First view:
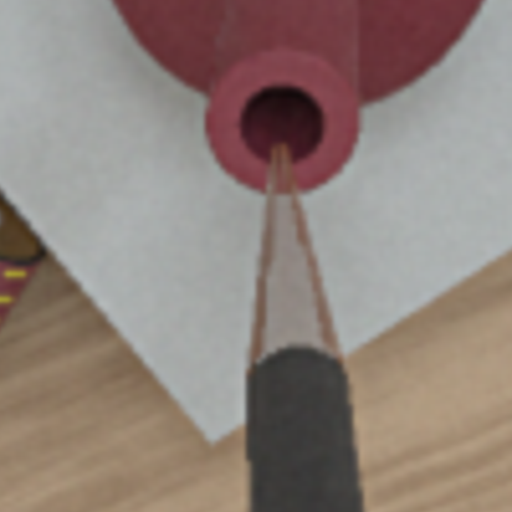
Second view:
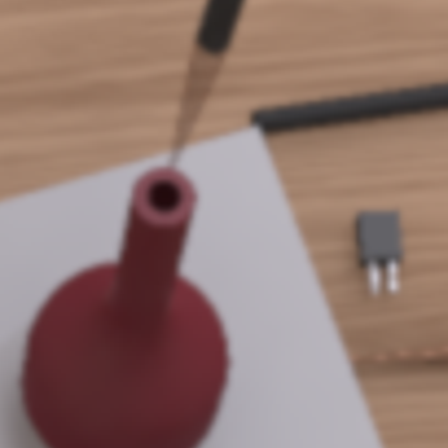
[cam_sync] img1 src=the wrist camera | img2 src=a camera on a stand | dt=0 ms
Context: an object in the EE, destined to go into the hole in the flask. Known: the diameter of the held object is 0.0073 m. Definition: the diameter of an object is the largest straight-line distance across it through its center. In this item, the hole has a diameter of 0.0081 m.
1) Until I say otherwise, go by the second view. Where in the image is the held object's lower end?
(171, 165)
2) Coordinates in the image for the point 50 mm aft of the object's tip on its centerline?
(210, 48)
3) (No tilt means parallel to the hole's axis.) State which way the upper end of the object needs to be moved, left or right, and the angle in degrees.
Left, 3 degrees
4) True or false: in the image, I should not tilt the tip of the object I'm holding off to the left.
True
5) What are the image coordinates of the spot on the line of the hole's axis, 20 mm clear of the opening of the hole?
(174, 152)
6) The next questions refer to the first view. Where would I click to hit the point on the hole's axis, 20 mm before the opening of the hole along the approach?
(277, 193)
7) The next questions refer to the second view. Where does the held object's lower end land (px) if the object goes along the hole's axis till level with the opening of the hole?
(165, 191)
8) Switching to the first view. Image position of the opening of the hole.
(282, 124)
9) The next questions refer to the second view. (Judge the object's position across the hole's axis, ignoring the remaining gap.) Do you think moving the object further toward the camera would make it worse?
No
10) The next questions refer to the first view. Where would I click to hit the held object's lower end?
(279, 151)
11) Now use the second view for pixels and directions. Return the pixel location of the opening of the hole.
(164, 196)
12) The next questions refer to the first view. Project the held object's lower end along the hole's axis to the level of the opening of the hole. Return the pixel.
(282, 112)
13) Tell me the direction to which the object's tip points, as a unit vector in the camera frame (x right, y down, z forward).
[-0.04, -0.57, 0.82]
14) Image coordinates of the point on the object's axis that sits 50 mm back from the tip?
(295, 369)
